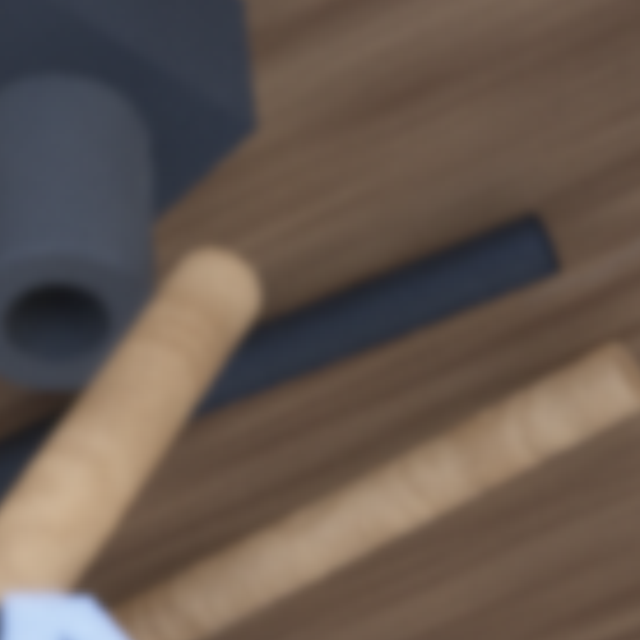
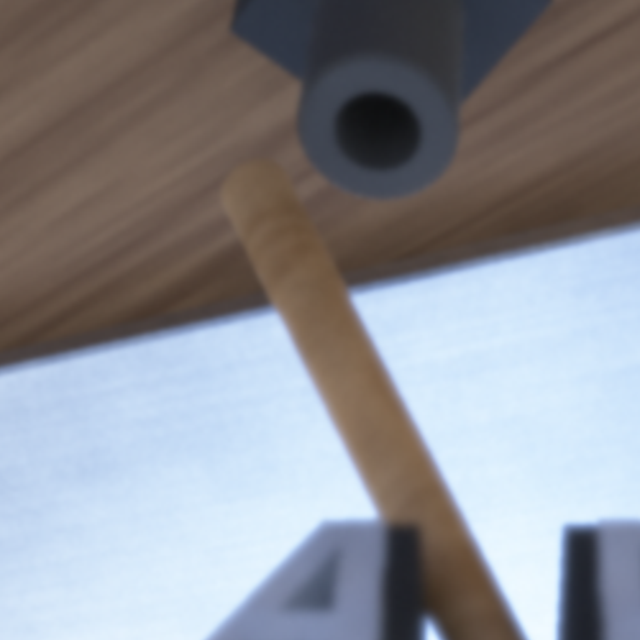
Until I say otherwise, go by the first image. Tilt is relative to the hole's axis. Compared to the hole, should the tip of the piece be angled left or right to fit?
Left.

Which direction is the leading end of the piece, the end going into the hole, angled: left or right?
right

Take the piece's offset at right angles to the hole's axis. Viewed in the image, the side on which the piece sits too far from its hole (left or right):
Right

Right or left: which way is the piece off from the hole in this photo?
It's off to the right.

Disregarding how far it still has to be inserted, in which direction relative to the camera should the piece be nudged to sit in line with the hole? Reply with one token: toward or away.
away

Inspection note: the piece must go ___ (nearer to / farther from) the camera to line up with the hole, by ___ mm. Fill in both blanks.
Farther from, 4 mm

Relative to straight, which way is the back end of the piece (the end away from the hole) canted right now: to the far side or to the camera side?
Camera side
